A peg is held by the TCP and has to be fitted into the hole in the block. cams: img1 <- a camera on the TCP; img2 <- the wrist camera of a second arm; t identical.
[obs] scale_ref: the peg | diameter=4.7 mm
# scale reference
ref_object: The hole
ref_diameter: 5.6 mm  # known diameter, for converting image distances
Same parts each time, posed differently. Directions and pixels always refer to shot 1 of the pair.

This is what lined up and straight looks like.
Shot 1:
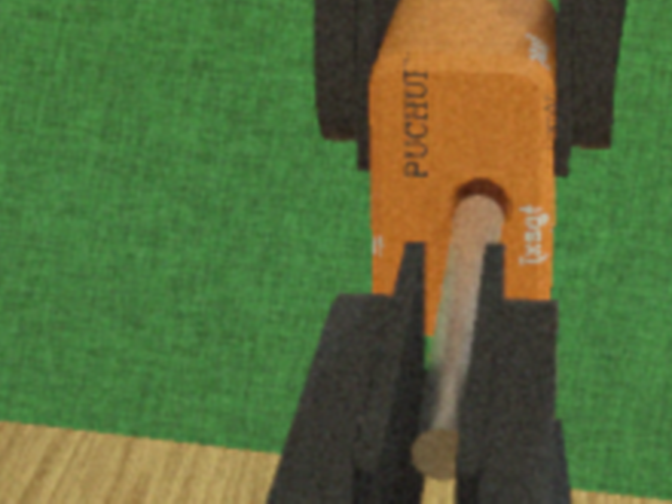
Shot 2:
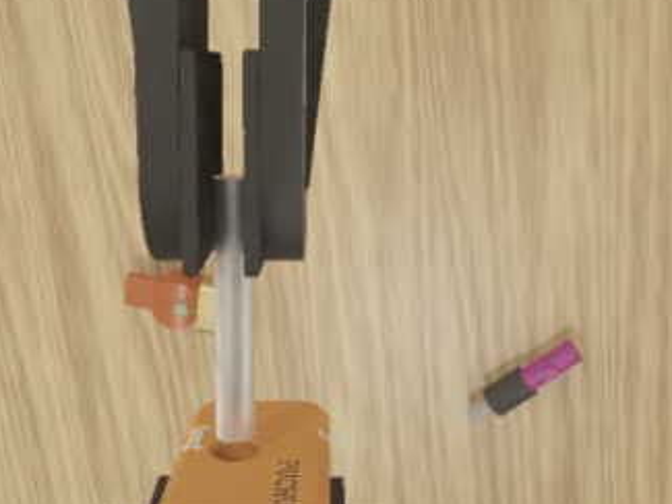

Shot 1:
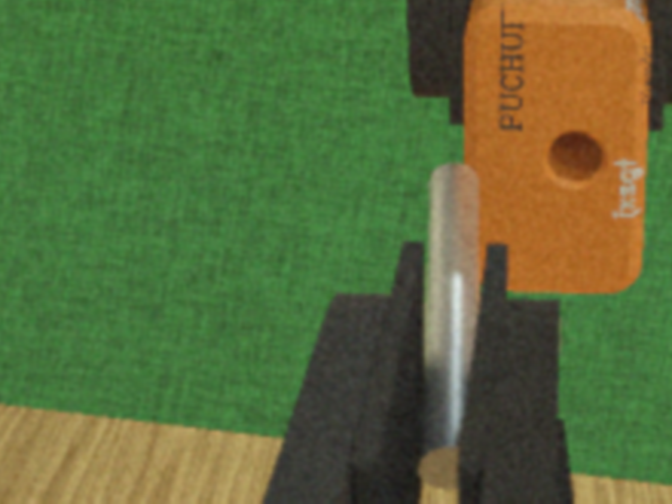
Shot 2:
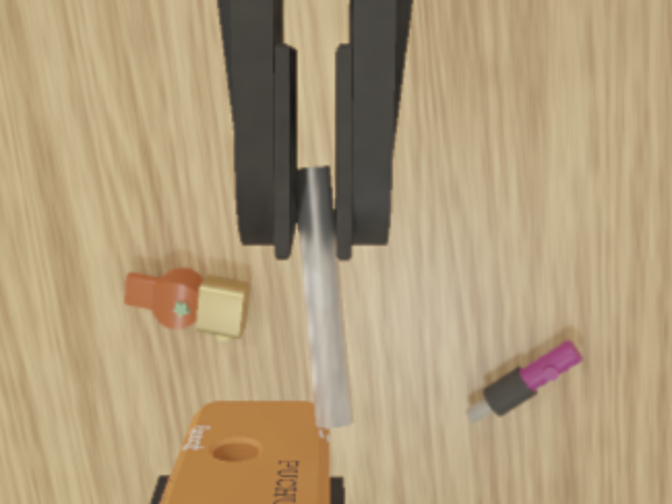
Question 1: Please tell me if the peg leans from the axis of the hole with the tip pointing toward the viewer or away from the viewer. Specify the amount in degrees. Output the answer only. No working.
toward, 10°

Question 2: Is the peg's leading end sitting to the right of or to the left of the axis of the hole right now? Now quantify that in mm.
left, 11.8 mm

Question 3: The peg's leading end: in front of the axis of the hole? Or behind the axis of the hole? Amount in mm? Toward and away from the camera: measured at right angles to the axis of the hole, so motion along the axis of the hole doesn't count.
behind, 2.1 mm
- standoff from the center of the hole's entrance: 2.8 mm

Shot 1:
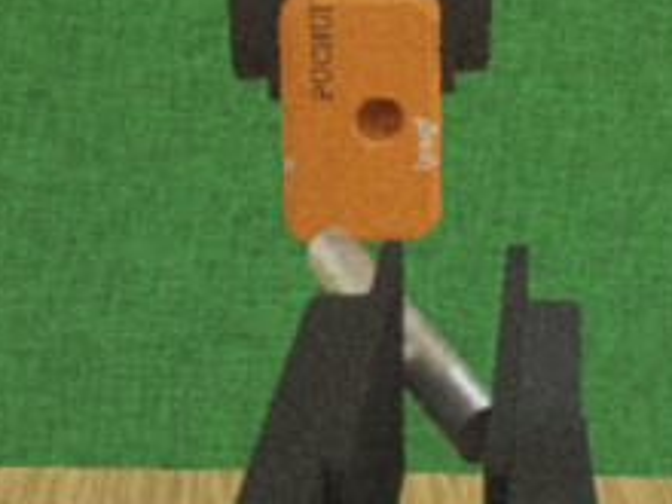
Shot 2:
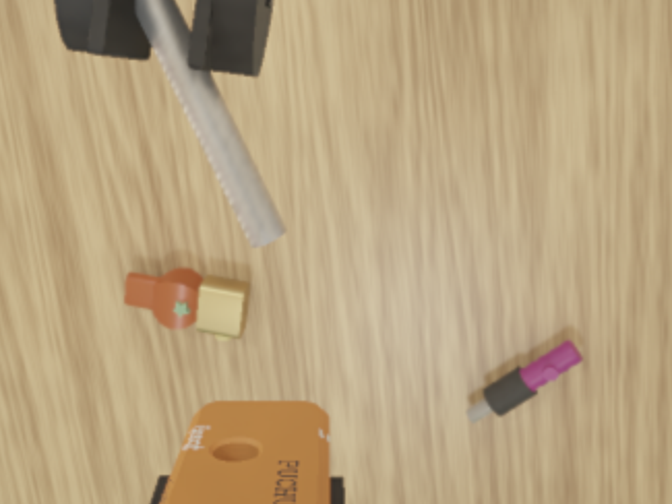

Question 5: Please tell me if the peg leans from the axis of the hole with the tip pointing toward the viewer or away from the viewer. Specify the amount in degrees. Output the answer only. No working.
away, 6°

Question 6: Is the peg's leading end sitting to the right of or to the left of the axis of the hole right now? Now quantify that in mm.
left, 4.2 mm
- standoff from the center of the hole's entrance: 25.9 mm

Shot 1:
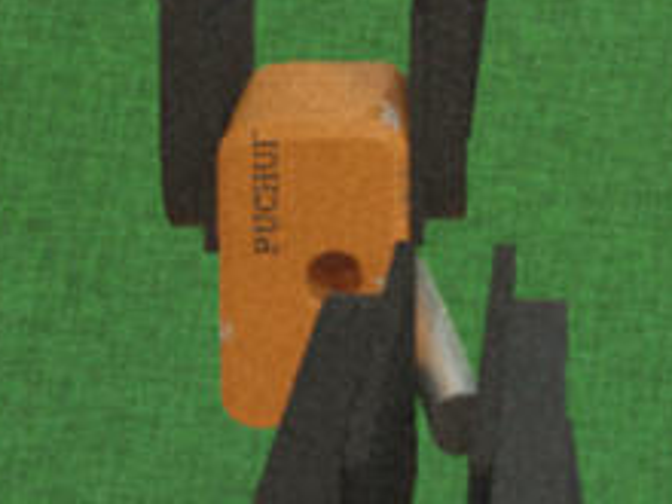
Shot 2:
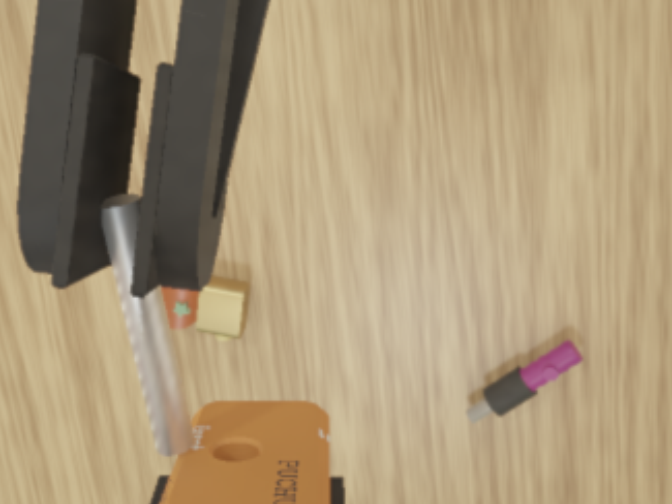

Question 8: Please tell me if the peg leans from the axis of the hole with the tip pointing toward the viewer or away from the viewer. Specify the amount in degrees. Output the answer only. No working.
away, 10°

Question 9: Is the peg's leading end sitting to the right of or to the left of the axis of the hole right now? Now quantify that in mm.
right, 7.2 mm

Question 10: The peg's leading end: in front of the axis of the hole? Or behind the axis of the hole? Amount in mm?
in front, 1.0 mm
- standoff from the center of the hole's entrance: 0.7 mm

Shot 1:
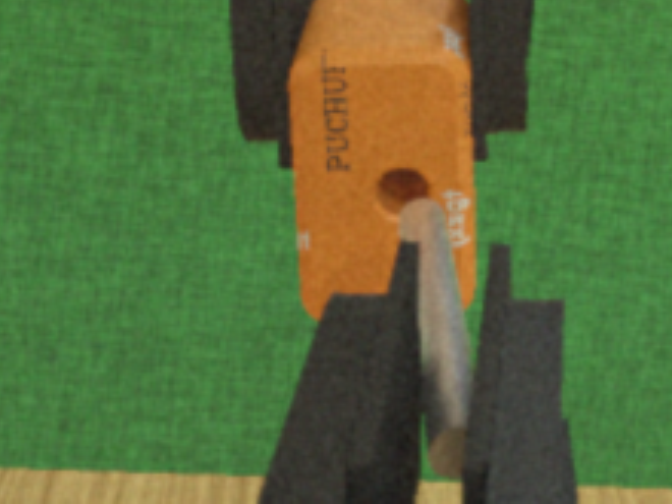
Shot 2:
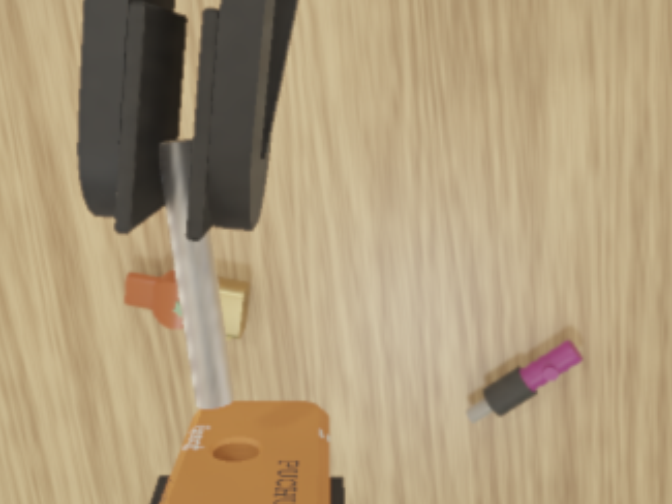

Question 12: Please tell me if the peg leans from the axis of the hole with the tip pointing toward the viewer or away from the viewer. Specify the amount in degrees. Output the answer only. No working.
away, 1°

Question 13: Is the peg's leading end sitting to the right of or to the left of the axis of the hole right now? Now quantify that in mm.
right, 2.2 mm

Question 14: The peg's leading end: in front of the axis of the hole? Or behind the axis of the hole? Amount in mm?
in front, 1.3 mm
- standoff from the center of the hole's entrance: 6.5 mm
